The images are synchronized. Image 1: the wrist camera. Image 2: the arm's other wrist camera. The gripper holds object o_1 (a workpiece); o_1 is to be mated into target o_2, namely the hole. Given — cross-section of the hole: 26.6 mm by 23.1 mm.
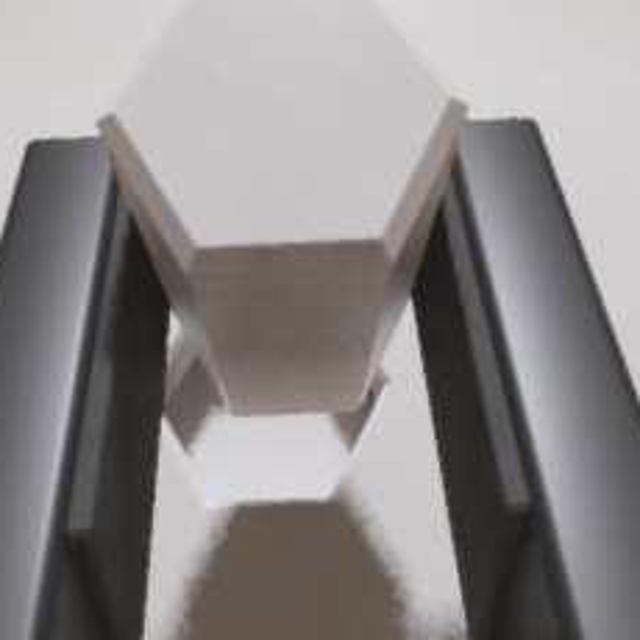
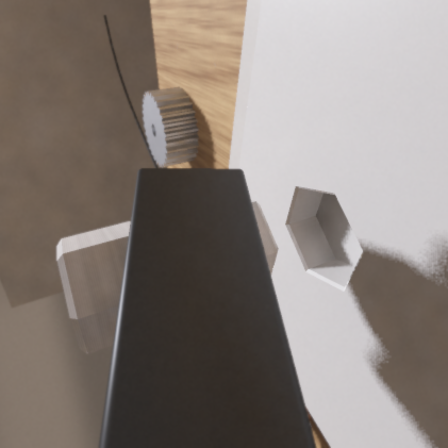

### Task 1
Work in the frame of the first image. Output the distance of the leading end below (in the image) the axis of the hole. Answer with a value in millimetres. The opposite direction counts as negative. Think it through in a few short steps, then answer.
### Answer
Leading end at (291, 311), hole at (267, 387)
Gap along the axis ≈ 17.5 mm
Pushed straight in, it lands at (296, 357)
Its miss has a component of 30.3 px toward the top of the picture
Scale that way ≈ 8.95 px/mm
Offset = 30.3 / 8.95 = 3.4 mm
Final answer: -3.4

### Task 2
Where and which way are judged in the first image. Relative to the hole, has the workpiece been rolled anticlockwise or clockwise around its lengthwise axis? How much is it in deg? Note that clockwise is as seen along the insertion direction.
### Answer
anticlockwise, 1 degree

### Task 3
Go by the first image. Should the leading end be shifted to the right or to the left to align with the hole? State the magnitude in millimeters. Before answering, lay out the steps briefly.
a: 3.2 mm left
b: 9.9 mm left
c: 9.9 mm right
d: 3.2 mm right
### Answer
Leading end at (291, 311), hole at (267, 387)
Gap along the axis ≈ 17.5 mm
Pushed straight in, it lands at (296, 357)
Its miss has a component of 28.0 px to the right
Scale that way ≈ 8.78 px/mm
Offset = 28.0 / 8.78 = 3.2 mm
Final answer: a

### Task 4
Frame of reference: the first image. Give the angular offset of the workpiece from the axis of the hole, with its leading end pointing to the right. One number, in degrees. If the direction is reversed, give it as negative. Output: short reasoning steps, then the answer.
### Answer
Leading end at (291, 311)
30 mm back along its center line: (286, 185)
If it were straight, that would be at (280, 185)
The difference has a component of 6.4 px to the right
At about 14.12 px/mm, that's 6.4 / 14.12 = 0.5 mm
Its tail end leans asin(0.5 / 30) = 1° that way, so its leading end points to the left
Final answer: -1
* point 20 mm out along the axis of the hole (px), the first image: (256, 339)
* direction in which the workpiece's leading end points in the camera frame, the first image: [-0.01, 0.51, 0.86]
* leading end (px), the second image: (253, 237)
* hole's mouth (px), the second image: (318, 236)
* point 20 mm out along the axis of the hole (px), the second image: (249, 260)
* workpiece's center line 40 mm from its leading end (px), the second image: (77, 292)
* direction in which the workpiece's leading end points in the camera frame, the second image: [0.91, -0.22, 0.35]
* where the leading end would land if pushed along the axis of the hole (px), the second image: (313, 218)
